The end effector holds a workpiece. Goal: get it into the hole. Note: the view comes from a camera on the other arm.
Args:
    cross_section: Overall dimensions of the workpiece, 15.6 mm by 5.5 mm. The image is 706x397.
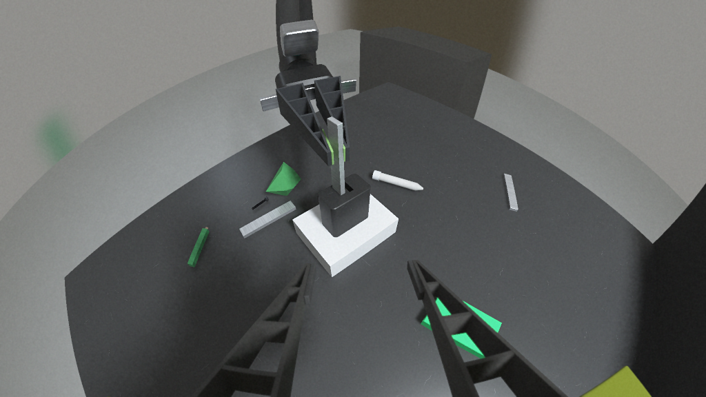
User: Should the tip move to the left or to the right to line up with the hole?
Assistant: Right

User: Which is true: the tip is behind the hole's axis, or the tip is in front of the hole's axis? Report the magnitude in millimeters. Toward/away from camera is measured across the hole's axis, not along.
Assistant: In front, 6.4 mm

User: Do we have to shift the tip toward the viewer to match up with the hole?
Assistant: No

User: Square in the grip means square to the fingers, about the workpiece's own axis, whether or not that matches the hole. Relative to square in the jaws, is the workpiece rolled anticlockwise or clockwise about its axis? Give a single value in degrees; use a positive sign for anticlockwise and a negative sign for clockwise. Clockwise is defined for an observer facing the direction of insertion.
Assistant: 19

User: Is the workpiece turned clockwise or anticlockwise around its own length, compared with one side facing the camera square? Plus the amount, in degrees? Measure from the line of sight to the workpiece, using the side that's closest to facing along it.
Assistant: Anticlockwise, 35 deg

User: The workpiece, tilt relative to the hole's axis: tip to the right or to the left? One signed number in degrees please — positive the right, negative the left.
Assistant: 1

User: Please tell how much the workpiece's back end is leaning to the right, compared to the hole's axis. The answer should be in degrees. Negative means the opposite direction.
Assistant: -1

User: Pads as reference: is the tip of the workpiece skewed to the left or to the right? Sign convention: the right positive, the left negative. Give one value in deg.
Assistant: -2

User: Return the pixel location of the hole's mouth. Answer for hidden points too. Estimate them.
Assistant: (347, 186)

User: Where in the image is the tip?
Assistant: (338, 190)

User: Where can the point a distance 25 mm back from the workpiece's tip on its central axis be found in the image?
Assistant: (337, 173)

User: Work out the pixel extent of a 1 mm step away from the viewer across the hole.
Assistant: 0.6

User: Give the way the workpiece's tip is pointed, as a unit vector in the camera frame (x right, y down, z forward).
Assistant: [0.00, 0.68, 0.74]

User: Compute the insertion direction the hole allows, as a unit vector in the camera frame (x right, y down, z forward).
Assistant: [-0.01, 0.67, 0.74]

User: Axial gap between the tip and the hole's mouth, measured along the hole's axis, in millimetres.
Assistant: 1.4 mm

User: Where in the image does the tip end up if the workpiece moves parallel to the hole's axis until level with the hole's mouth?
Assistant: (338, 191)
